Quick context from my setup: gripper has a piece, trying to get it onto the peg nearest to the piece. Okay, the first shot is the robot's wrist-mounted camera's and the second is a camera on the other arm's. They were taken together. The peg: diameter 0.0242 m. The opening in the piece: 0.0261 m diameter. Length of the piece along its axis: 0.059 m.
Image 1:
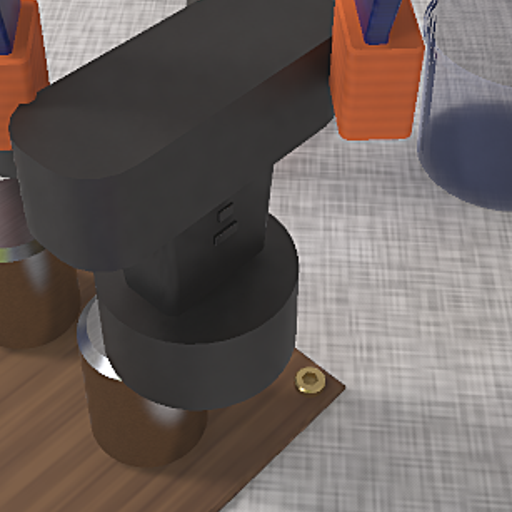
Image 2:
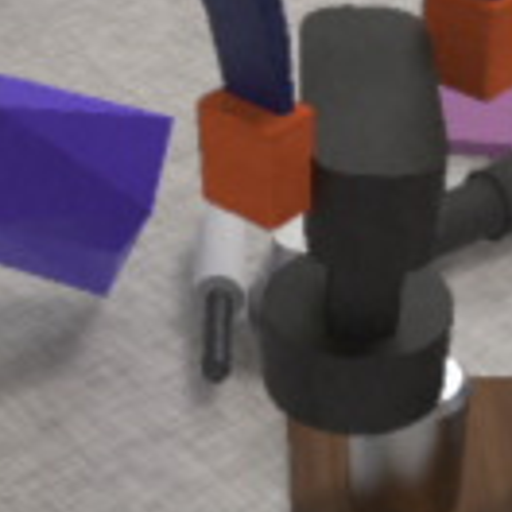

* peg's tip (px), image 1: [140, 320]
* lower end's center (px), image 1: [199, 329]
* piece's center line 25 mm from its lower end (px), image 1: [194, 230]
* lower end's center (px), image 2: [354, 378]
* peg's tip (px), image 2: [409, 374]
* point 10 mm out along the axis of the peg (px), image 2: [411, 331]
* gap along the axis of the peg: 2.9 mm
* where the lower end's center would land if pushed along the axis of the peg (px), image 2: [354, 390]
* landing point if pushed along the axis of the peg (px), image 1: [199, 339]
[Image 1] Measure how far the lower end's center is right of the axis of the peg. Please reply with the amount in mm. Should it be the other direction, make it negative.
10.7
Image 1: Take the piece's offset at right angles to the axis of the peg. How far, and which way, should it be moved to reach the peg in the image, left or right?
10.7 mm left
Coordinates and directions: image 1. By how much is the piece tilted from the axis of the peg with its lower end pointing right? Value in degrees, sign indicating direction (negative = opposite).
1
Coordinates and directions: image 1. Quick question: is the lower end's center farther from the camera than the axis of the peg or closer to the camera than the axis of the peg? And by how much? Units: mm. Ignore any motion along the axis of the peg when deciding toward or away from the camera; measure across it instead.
5.2 mm closer
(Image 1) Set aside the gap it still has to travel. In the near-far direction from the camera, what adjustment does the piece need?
Move it farther from the camera.
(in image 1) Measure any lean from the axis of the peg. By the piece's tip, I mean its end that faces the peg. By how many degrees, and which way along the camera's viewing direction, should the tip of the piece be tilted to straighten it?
2° away from the camera
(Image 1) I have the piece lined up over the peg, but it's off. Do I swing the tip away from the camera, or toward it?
Away from the camera.
